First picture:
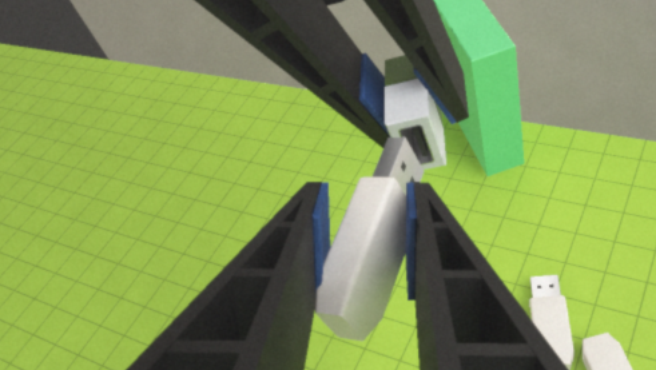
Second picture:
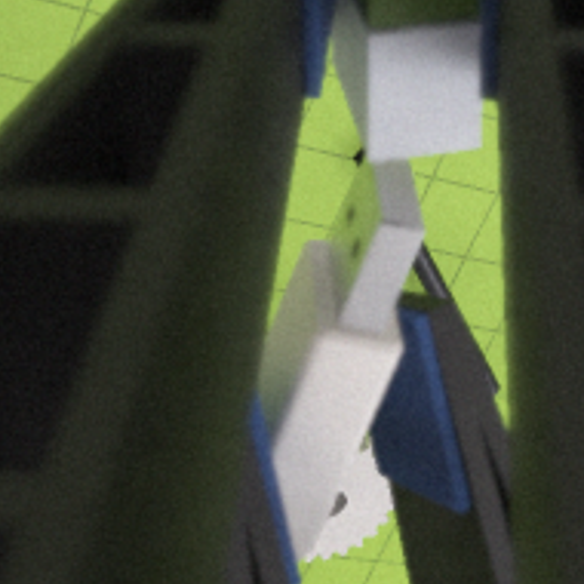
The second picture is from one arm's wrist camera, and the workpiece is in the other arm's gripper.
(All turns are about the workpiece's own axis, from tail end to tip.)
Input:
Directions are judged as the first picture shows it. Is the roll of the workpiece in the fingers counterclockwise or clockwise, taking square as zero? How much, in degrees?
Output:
Counterclockwise, 24 deg

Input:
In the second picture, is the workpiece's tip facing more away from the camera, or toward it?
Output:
Toward

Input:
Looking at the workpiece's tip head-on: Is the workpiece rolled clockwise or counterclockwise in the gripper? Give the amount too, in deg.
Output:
Clockwise, 24 deg
